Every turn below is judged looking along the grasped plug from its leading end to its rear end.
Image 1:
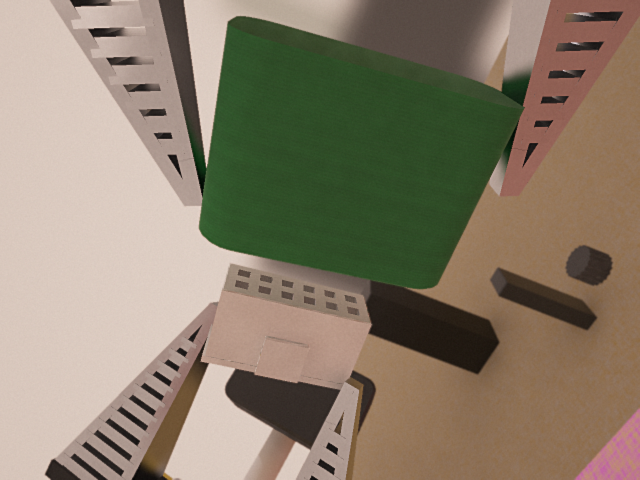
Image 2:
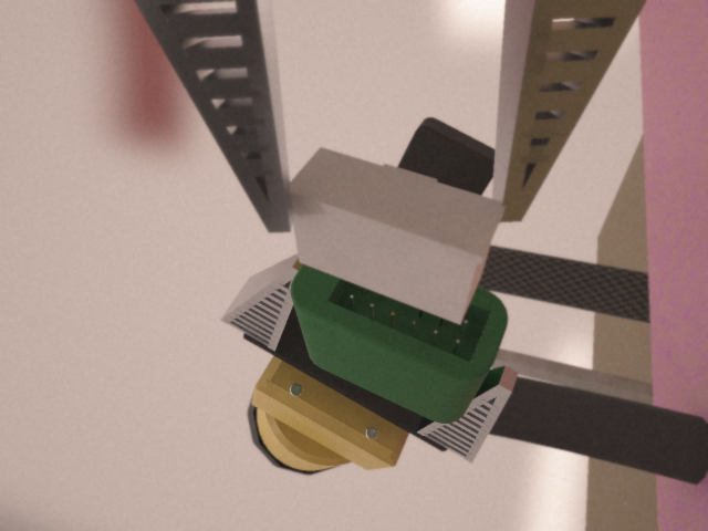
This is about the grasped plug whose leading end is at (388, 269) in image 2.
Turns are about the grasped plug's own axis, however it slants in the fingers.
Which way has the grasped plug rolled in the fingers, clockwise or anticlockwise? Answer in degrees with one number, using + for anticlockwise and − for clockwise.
28
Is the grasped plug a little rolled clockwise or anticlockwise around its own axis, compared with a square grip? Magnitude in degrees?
28° anticlockwise
